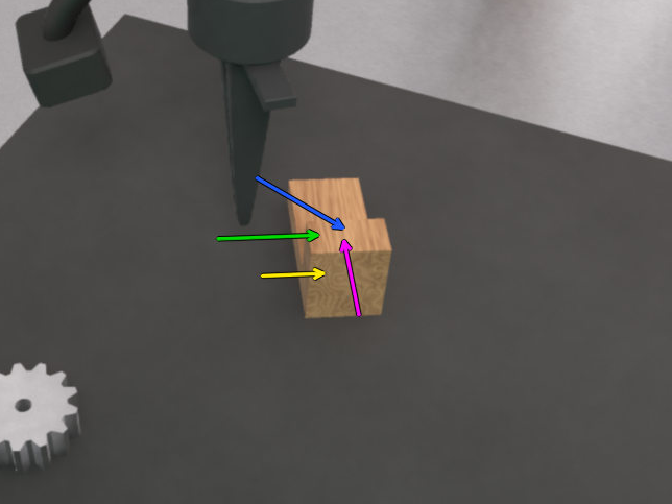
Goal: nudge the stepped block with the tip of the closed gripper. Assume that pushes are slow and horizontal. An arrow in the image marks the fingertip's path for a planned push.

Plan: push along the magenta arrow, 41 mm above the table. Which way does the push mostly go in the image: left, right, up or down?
up

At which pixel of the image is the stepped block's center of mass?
[337, 249]

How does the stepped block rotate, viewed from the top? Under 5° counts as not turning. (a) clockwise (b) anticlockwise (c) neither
c
